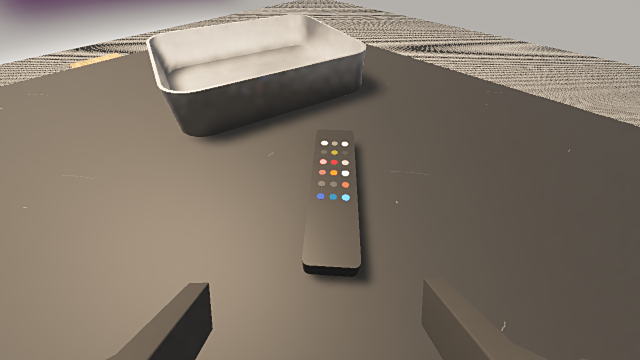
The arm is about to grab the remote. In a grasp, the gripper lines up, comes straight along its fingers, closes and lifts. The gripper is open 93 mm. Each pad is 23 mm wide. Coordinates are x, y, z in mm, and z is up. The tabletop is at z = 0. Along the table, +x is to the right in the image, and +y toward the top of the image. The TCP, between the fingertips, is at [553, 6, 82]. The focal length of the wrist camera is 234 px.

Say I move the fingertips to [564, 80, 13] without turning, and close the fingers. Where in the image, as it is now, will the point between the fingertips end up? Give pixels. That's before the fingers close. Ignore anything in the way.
[331, 232]

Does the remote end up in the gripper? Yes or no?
Yes
